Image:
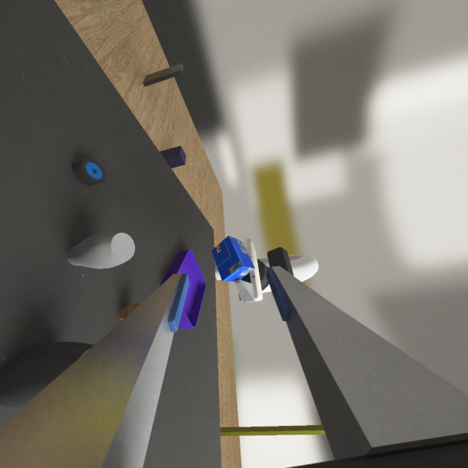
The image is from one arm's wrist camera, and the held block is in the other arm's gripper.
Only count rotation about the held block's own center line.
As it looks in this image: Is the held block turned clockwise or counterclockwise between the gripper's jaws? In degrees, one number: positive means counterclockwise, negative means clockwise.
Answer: +19
